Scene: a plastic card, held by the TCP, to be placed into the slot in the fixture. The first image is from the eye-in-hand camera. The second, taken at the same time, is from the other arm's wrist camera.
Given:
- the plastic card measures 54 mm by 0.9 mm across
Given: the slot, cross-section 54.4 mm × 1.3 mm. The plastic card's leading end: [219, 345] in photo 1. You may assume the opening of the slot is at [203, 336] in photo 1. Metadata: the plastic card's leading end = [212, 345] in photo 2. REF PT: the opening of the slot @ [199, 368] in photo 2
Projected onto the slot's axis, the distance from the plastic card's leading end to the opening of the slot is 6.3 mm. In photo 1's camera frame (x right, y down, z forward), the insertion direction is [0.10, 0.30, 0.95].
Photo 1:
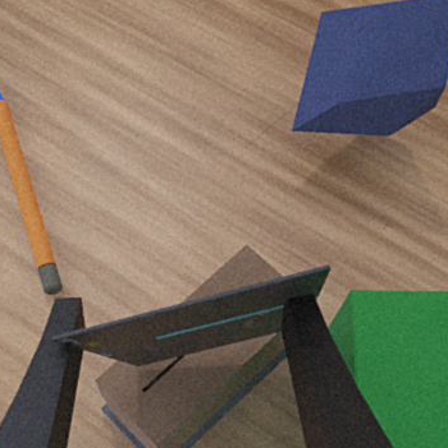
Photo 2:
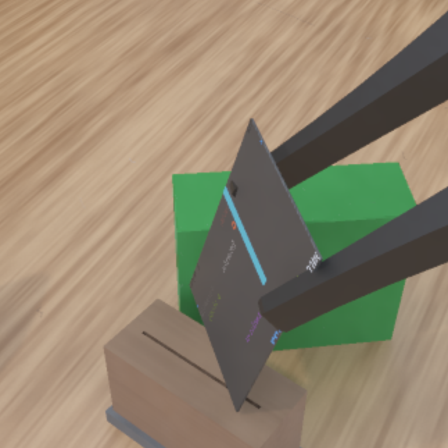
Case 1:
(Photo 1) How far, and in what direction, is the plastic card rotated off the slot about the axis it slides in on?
31.6 degrees clockwise

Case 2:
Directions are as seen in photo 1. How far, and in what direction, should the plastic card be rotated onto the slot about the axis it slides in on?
31.6 degrees counterclockwise
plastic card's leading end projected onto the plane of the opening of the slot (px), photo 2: [212, 356]

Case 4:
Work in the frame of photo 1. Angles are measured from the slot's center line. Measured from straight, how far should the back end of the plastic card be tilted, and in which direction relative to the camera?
13.8°, away from the camera
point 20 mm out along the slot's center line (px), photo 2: [198, 333]
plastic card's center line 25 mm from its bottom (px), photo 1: [212, 337]

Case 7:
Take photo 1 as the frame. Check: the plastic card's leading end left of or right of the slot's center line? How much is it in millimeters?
5.4 mm right

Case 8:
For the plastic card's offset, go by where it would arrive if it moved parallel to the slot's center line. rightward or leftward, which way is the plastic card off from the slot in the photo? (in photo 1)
rightward
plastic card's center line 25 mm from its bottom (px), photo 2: [230, 305]
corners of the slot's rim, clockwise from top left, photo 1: [143, 387], [258, 283], [260, 286], [146, 390]
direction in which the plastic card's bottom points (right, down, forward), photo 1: [0.22, 0.08, 0.97]

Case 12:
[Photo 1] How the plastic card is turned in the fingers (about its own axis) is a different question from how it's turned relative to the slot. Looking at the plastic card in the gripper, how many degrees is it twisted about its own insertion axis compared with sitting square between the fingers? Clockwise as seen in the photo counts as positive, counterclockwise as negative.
-12.2°

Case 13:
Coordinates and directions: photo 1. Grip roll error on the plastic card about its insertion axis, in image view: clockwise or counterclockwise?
counterclockwise

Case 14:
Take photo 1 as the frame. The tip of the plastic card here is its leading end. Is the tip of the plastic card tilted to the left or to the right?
The tip is tilted to the right.

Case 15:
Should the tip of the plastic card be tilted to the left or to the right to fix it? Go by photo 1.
The tip should be tilted to the left.
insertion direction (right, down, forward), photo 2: [-0.06, 0.74, 0.67]
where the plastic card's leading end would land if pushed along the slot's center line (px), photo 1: [218, 351]

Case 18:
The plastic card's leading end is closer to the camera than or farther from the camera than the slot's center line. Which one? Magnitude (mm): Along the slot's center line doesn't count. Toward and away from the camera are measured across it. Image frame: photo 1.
4.7 mm closer

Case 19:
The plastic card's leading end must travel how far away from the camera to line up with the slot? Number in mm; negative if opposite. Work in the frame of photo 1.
+4.7
